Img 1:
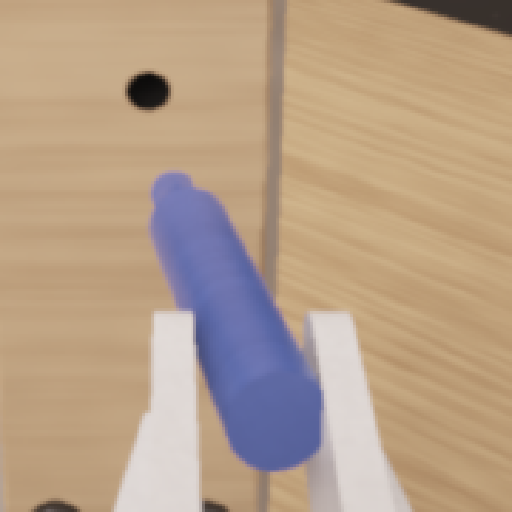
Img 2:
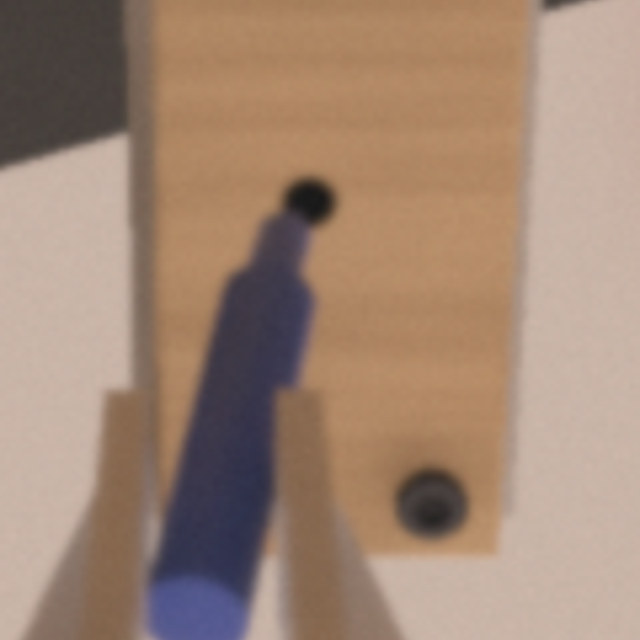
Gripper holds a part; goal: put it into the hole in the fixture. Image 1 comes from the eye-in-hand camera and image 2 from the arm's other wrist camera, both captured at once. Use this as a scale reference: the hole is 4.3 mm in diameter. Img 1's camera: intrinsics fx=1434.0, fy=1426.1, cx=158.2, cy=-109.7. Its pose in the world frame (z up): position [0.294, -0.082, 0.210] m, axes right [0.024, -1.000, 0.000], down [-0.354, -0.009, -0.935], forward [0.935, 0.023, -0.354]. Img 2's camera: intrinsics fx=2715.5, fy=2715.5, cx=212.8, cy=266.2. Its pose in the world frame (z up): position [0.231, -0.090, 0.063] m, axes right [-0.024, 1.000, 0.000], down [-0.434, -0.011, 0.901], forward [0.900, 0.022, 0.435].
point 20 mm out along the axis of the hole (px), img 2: [318, 327]
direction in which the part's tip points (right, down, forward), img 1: [-0.16, -0.16, 0.97]
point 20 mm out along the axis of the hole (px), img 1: [146, 213]
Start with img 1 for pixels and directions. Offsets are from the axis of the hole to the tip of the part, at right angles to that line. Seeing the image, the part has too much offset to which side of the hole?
The right
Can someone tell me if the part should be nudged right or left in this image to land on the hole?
It should be nudged left.
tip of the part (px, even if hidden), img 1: [171, 189]
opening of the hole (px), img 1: [148, 91]
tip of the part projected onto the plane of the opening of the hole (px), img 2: [281, 162]
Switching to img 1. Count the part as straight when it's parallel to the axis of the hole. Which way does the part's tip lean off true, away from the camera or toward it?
Away
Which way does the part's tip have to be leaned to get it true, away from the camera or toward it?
Toward
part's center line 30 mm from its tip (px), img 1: [248, 355]
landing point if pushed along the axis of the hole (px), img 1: [170, 121]
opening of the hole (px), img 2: [309, 202]
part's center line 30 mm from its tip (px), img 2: [216, 522]
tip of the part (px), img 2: [284, 229]
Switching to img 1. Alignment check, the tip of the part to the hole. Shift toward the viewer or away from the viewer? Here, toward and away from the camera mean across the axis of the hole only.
toward
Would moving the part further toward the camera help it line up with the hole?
Yes
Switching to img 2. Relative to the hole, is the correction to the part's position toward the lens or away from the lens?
Away from the lens
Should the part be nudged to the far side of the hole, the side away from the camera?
Yes
